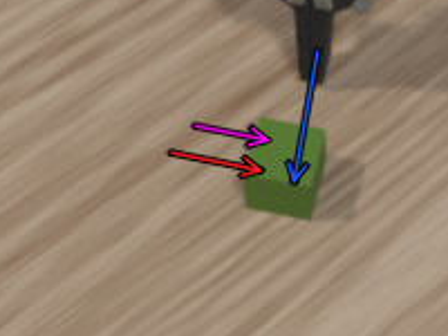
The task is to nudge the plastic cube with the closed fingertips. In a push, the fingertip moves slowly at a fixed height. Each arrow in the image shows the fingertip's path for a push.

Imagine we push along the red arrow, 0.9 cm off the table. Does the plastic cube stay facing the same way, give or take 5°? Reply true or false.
true

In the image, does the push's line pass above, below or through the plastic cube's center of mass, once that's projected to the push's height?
Through it

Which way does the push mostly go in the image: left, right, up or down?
right

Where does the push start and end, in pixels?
From (170, 152) to (260, 170)
